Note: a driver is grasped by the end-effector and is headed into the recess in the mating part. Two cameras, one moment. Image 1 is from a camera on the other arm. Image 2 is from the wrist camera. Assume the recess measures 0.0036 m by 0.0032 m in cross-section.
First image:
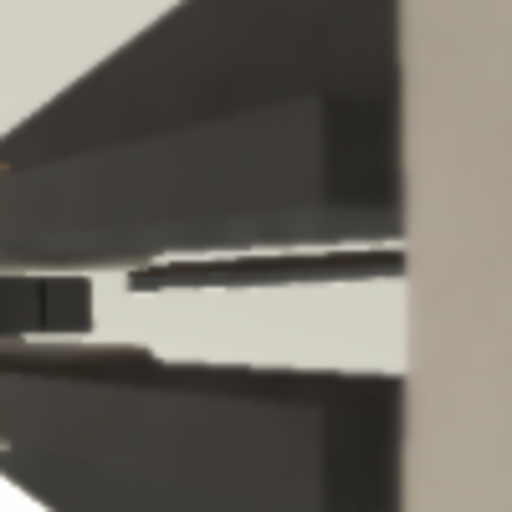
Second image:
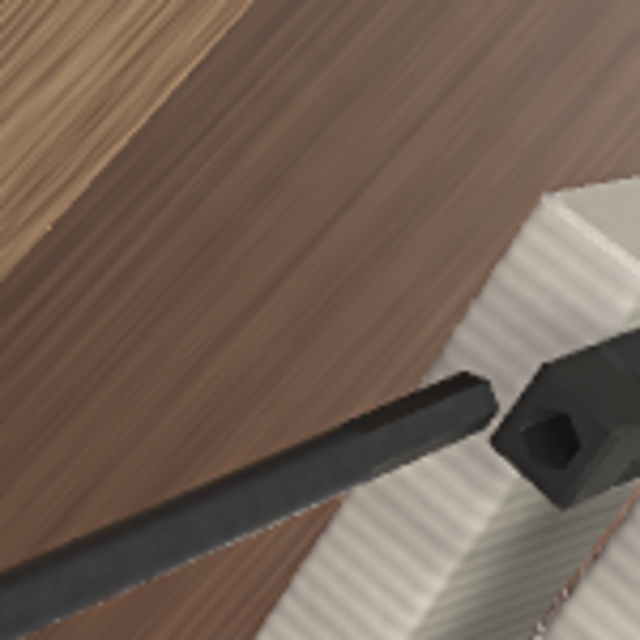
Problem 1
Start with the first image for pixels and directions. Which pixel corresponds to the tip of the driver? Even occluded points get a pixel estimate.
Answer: (127, 279)
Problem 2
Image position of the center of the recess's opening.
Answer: (84, 306)
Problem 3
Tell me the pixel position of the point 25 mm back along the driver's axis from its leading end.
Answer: (362, 265)
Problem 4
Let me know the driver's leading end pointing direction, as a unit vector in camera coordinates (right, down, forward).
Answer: [-1.00, 0.06, -0.02]
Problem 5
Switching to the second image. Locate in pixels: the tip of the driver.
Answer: (477, 398)
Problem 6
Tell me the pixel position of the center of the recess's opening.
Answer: (550, 438)
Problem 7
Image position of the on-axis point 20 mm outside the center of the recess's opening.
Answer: (332, 527)
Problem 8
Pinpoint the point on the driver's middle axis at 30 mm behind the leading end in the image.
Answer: (58, 583)
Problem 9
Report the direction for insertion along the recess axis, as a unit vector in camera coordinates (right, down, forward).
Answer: [0.72, -0.20, 0.66]
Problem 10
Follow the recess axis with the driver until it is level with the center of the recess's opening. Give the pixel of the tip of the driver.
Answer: (530, 378)
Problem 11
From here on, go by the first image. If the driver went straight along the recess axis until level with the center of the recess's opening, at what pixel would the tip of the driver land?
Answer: (78, 279)
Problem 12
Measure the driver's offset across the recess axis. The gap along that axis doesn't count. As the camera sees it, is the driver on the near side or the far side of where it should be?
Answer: the far side
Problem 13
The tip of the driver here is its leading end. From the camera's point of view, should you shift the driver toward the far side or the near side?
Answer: The near side
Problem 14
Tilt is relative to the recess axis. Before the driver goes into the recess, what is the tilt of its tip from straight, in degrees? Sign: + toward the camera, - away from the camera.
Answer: -9°
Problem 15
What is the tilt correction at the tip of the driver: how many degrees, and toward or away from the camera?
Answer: 9° toward the camera
